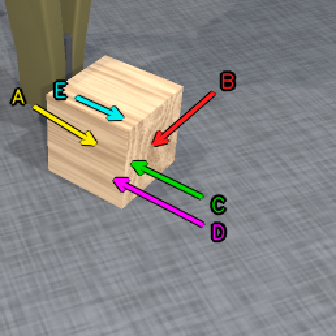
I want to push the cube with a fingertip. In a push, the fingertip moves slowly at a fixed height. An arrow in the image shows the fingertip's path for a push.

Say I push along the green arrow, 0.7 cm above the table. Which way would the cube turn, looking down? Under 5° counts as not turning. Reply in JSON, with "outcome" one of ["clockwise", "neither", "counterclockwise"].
{"outcome": "neither"}
